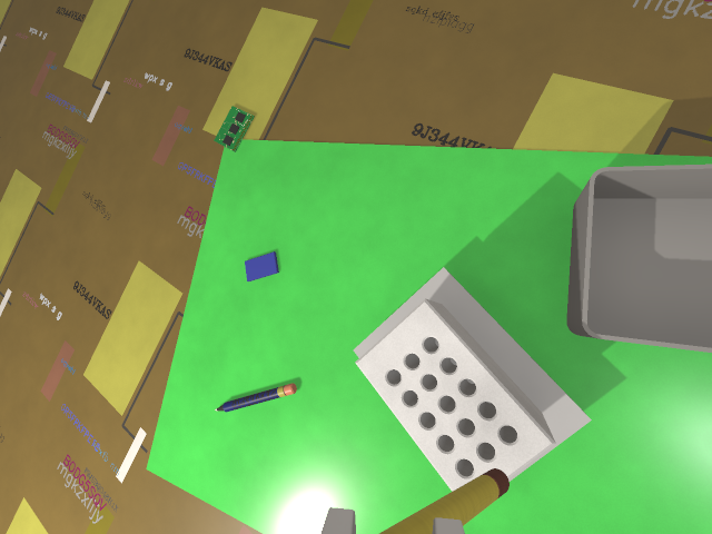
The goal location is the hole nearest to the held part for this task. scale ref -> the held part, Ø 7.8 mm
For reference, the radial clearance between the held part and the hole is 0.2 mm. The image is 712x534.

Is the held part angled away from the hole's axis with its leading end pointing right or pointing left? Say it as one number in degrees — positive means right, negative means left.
+17

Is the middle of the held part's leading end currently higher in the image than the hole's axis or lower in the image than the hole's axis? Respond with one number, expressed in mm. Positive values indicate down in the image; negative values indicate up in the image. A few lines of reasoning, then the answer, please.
Leading end at [498, 480], hole at [508, 434]
Gap along the axis ≈ 59.6 mm
Pushed straight in, it lands at [499, 432]
Its miss has a component of 0.9 px up in the image
Scale that way ≈ 2.14 px/mm
Offset = 0.9 / 2.14 = 0.4 mm
Final answer: -0.4

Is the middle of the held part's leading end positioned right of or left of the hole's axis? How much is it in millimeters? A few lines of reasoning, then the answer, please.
Leading end at [498, 480], hole at [508, 434]
Gap along the axis ≈ 59.6 mm
Pushed straight in, it lands at [499, 432]
Its miss has a component of 9.1 px left
Scale that way ≈ 2.19 px/mm
Offset = 9.1 / 2.19 = 4.2 mm
Final answer: 4.2 mm left

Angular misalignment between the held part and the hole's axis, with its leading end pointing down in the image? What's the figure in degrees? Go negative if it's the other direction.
+6
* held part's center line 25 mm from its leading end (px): [470, 499]
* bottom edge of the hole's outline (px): [508, 443]
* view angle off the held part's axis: 23°
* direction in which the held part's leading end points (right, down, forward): [0.62, 0.22, 0.75]
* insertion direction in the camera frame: [0.37, 0.14, 0.92]
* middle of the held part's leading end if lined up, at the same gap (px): [511, 483]
